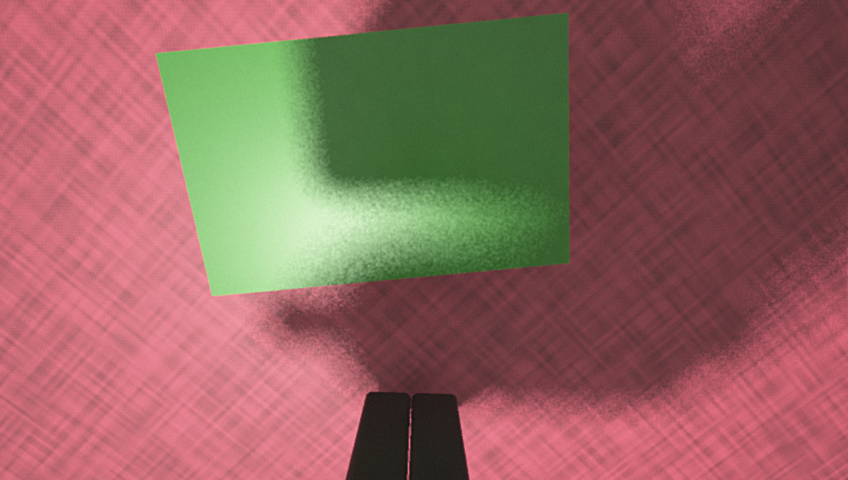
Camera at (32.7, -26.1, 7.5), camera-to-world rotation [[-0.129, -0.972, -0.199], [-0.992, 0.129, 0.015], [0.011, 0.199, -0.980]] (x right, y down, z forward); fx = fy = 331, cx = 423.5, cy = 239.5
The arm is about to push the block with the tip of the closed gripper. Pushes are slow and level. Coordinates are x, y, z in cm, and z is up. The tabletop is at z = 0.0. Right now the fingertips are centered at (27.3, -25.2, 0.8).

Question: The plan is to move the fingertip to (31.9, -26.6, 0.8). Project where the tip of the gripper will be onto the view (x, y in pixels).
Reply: (448, 207)

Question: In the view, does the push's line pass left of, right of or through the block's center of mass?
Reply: Right of it

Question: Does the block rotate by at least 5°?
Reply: Yes.
